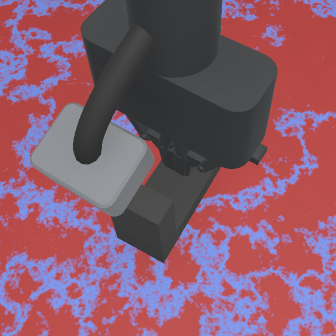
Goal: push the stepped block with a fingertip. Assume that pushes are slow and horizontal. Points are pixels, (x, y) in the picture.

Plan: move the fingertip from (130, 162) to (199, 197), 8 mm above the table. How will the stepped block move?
It slides, and turns clockwise by about 60° (seen from above).
